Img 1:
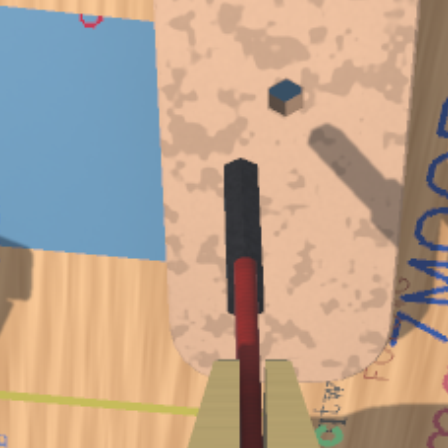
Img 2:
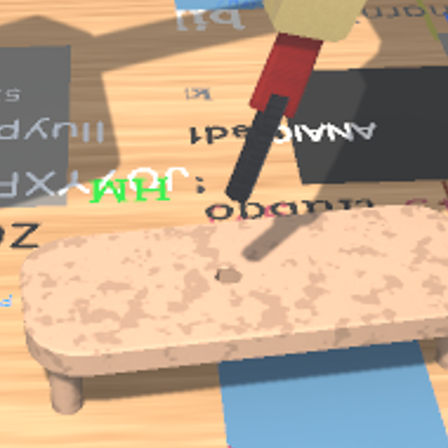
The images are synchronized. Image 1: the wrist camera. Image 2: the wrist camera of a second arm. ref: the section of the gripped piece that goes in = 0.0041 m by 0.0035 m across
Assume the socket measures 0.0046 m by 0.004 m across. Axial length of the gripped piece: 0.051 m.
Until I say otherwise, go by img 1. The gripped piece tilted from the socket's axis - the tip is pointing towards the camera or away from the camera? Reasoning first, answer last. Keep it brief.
If it were straight, the gripped piece would be seen about 26° from end-on
It's seen about 45° from end-on
Its back end leans 45 - 26 = 19° away from the camera, so its tip points towards the camera
Answer: Towards
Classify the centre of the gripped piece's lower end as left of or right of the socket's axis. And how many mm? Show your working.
Tip at (240, 171), socket at (286, 98)
Gap along the axis ≈ 18.7 mm
Pushed straight in, it lands at (241, 97)
Its miss has a component of 45.1 px left
Scale that way ≈ 8.66 px/mm
Offset = 45.1 / 8.66 = 5.2 mm
Answer: Left, 5.2 mm
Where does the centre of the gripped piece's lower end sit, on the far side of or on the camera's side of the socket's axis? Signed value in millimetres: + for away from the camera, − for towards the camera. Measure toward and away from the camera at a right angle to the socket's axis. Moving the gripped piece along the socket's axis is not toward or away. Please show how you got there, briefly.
Img 1: tip at (240, 171), socket at (286, 98)
Img 2: tip at (236, 196), socket at (228, 274)
Let g be the gap along the axis, d the offset away from img 1's camera, and s the offset to the right in img 1
s ≈ -5.2 mm
In img 1 it looks 6.8 mm out along the axis: 0.39 g + 0.92 d + 0.04 s = 6.8
In img 2 it looks 11.5 mm out along the axis: 0.79 g + 0.15 d + 0.6 s = 11.5
Solving: g = 18.6 mm, d = -0.2 mm
Answer: -0.2
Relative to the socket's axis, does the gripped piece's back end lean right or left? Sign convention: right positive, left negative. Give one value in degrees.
+1
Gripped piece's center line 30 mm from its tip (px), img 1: (250, 412)
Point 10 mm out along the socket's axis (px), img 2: (229, 223)
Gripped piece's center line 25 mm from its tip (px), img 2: (297, 45)
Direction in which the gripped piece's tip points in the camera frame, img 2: [-0.30, 0.83, 0.47]
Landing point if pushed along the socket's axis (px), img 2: (234, 295)
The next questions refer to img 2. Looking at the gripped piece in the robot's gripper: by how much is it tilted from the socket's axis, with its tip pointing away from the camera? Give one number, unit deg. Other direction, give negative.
-6
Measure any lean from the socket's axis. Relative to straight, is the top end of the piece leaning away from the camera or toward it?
It leans 6 degrees away from the camera.
